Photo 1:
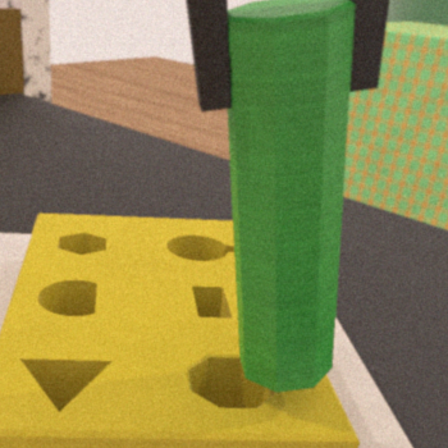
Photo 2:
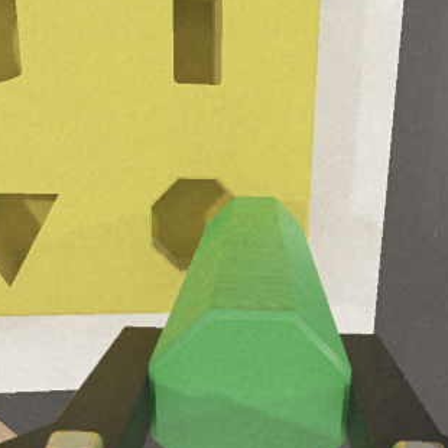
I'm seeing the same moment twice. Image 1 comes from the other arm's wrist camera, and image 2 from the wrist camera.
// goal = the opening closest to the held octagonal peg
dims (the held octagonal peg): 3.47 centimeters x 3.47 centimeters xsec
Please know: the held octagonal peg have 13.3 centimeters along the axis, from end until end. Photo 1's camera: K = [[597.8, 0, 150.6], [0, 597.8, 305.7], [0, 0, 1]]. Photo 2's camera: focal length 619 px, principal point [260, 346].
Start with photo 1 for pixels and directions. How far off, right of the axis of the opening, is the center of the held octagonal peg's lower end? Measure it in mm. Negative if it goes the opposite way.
20.2
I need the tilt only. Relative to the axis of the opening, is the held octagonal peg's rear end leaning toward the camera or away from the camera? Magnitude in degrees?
toward, 6 degrees
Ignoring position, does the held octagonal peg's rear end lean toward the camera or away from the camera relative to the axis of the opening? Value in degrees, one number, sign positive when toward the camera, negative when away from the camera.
6
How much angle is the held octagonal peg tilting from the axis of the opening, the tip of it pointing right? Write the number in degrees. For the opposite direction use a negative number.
9
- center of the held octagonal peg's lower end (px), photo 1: [284, 364]
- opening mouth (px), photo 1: [231, 379]
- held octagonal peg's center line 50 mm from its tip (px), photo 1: [285, 258]
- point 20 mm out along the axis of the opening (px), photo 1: [237, 340]
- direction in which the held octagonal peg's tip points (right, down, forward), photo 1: [0.12, 0.82, 0.55]
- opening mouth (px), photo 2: [198, 226]
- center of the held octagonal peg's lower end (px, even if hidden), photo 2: [254, 243]
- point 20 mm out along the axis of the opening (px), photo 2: [203, 234]
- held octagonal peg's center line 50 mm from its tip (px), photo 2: [253, 279]
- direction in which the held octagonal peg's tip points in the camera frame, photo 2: [0.00, -0.37, 0.93]
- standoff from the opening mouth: 11.9 mm
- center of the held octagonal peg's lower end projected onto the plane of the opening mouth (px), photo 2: [248, 238]
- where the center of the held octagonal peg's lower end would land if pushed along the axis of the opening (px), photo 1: [279, 387]
